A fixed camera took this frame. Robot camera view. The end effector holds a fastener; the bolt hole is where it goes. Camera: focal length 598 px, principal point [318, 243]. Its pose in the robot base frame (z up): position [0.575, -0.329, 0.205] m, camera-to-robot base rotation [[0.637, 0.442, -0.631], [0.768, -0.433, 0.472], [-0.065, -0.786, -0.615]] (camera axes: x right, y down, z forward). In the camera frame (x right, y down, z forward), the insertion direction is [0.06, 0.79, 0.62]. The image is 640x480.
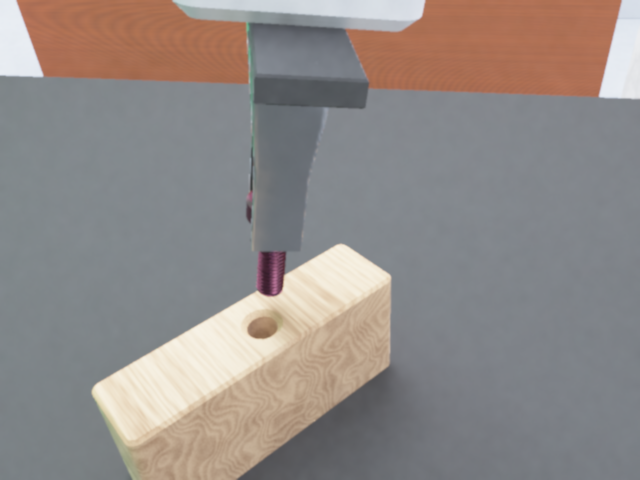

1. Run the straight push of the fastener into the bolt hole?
Not yet. Tilt the fastener's back end 9.3 degrees left, pivoting on its tip. Shift the fastener 5.0 mm left and 8.6 mm toward the camera. Then slide it straight in.

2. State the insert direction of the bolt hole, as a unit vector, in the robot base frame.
[0.00, 0.00, -1.00]

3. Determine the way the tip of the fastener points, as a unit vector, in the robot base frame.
[-0.10, -0.13, -0.99]

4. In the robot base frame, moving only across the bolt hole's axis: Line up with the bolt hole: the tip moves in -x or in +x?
+x

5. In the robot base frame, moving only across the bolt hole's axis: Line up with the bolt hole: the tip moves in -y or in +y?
-y

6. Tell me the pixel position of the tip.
[270, 288]

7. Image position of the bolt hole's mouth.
[261, 324]

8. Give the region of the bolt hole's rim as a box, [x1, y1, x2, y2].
[246, 312, 277, 335]

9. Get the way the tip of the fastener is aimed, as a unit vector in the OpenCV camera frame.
[-0.10, 0.79, 0.61]

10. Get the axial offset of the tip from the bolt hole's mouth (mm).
8.5 mm

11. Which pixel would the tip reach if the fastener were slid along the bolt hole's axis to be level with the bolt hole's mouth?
[272, 305]

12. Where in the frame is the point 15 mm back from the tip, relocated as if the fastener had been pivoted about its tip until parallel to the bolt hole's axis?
[265, 256]

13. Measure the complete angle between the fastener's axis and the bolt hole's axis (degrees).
9.4 degrees
